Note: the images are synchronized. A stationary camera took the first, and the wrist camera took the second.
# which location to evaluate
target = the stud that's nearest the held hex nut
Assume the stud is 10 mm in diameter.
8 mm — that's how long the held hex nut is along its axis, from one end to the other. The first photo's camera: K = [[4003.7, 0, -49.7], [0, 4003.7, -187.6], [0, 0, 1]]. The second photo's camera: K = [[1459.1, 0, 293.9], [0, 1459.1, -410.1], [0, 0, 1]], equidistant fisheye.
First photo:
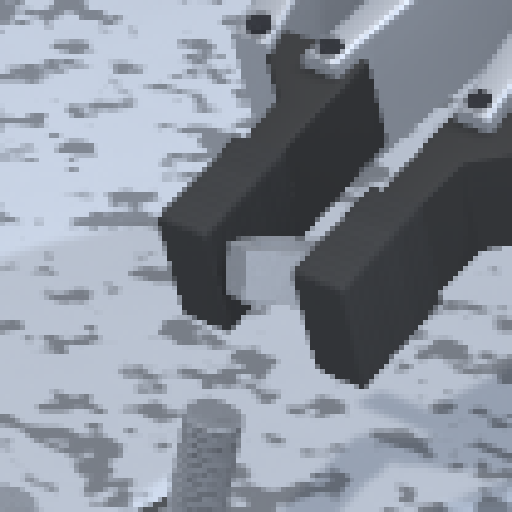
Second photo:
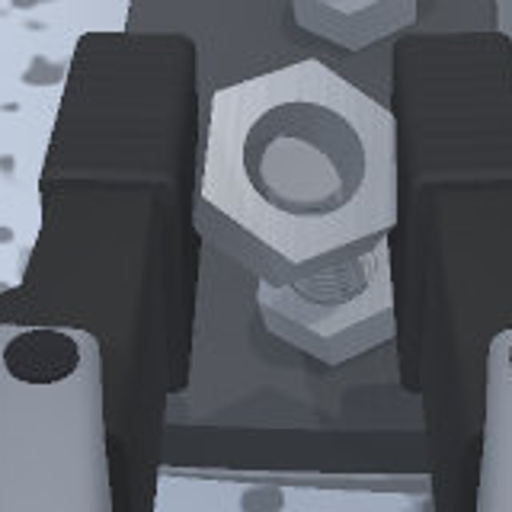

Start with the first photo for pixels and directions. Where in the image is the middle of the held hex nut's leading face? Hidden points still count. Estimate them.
(282, 297)

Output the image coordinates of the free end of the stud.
(214, 414)

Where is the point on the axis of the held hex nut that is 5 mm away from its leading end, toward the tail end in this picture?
(283, 266)

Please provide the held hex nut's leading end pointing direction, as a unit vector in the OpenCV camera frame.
[-0.02, 1.00, 0.05]

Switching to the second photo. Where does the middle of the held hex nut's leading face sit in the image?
(284, 190)

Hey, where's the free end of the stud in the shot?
(306, 162)

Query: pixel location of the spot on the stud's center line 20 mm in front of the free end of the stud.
(280, 49)

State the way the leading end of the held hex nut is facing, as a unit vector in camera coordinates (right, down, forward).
[-0.20, 0.66, 0.72]

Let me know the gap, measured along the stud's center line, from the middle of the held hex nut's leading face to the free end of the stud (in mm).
17

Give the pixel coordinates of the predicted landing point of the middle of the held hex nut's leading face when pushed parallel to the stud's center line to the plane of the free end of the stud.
(307, 276)

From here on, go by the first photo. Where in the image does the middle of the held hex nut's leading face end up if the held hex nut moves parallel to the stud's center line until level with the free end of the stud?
(265, 387)

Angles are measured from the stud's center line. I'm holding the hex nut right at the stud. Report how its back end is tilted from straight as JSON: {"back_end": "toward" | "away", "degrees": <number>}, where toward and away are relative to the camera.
{"back_end": "away", "degrees": 20}

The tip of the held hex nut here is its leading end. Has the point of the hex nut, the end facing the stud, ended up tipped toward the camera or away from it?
Toward the camera

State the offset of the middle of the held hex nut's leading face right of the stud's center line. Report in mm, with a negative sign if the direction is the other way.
+7

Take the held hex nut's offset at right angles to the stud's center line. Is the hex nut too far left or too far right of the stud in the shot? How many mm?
Right, 7 mm

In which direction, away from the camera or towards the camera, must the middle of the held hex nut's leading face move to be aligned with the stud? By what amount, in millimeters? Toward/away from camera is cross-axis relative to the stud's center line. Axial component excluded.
11 mm towards

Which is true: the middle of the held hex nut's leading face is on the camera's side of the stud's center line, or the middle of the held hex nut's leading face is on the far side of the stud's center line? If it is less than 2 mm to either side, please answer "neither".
Far side

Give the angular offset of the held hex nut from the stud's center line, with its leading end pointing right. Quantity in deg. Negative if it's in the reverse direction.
+9

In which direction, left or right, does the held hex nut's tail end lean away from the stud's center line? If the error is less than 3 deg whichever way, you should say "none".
Left

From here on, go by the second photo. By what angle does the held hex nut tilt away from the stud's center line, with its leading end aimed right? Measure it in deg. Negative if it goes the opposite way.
-16

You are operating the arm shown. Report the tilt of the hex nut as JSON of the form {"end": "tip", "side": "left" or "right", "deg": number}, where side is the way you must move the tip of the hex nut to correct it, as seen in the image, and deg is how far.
{"end": "tip", "side": "right", "deg": 16}
